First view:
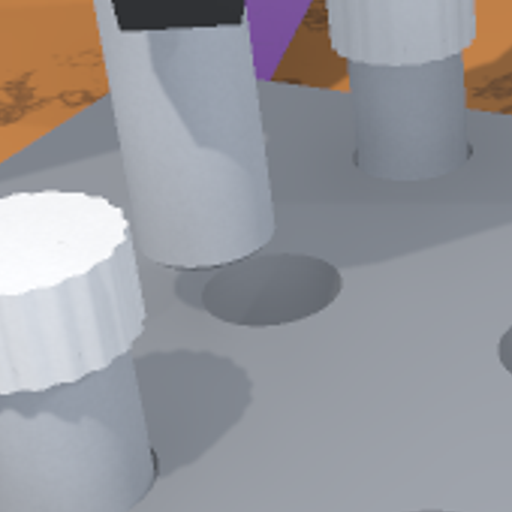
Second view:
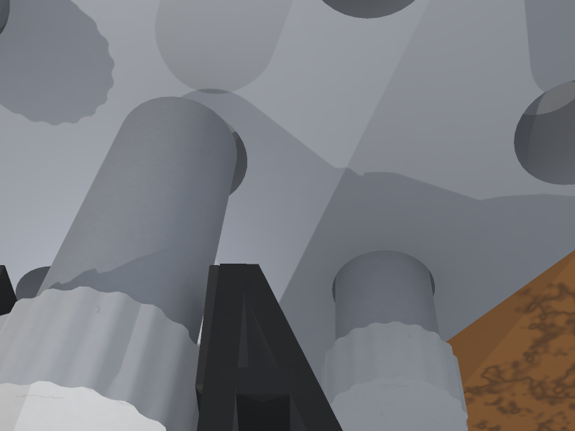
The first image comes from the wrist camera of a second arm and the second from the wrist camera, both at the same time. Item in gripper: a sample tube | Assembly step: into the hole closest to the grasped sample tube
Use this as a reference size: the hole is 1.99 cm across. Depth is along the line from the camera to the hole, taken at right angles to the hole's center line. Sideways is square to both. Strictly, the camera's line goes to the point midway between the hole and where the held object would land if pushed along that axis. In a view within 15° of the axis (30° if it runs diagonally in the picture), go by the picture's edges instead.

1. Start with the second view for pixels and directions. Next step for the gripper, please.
Move the sample tube 2 mm right and 7 mm to the far side. Then push it straight in.
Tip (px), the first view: (208, 239)
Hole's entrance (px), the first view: (272, 288)
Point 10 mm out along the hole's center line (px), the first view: (263, 227)
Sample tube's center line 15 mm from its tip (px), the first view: (192, 141)
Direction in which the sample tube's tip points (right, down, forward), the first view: [0.03, 0.87, 0.49]
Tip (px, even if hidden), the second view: (178, 147)
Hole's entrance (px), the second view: (190, 158)
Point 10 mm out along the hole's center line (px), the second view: (180, 190)
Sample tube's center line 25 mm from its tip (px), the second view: (144, 245)
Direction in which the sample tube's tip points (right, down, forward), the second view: [0.06, -0.58, 0.81]
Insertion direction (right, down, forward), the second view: [0.06, -0.58, 0.81]
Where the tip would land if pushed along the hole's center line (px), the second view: (188, 118)
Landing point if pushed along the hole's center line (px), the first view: (217, 297)
